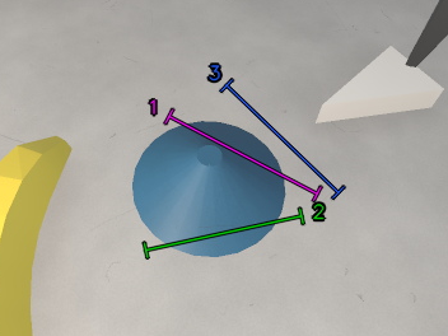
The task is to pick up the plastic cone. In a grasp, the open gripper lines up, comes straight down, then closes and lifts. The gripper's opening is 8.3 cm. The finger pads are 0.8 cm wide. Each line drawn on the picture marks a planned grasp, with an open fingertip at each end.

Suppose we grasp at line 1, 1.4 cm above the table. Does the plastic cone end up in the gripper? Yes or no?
No
